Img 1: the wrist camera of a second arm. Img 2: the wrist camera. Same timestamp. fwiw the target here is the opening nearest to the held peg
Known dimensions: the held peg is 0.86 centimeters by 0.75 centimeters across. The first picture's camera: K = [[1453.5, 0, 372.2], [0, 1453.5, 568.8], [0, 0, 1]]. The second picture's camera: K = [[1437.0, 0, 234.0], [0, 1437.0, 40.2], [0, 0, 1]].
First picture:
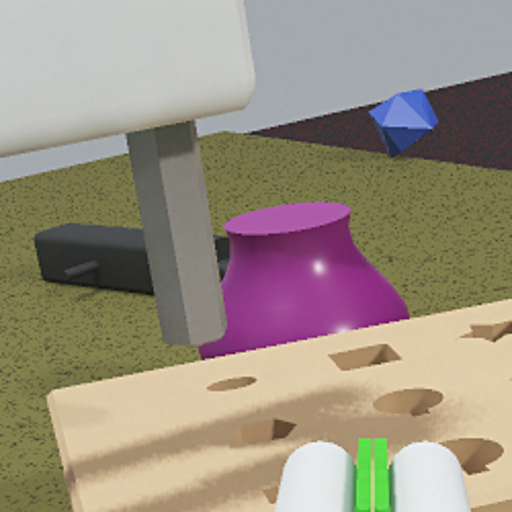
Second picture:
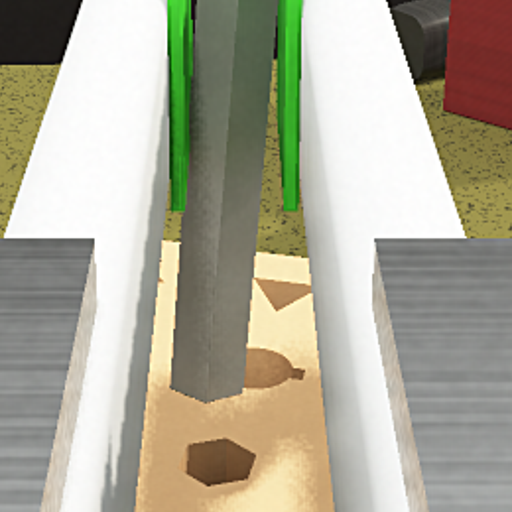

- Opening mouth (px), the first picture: (262, 431)
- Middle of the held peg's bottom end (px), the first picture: (196, 336)
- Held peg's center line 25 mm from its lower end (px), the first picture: (161, 131)
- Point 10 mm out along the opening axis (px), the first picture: (250, 357)
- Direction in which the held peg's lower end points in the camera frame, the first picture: [0.10, 0.87, 0.48]
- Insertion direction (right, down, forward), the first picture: [0.12, 0.89, 0.44]
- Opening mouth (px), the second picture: (217, 461)
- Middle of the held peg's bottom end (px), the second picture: (206, 381)
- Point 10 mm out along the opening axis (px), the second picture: (218, 382)
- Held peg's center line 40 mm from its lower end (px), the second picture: (235, 14)
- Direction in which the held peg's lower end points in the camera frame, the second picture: [-0.08, 0.94, 0.33]
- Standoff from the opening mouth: 14.1 mm
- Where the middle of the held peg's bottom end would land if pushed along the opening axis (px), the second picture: (204, 496)
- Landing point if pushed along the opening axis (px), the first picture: (215, 441)
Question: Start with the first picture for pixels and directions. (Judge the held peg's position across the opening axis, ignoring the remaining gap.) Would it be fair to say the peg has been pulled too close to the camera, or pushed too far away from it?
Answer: pulled
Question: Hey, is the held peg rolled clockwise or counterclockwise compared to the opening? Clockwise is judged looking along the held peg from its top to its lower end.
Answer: Counterclockwise
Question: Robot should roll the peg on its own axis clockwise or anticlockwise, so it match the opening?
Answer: clockwise
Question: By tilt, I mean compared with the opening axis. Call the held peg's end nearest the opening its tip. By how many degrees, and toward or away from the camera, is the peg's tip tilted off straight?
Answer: 3.2 degrees, away from the camera.
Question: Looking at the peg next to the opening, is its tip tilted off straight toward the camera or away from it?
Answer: Its tip is tilted off away from the camera.
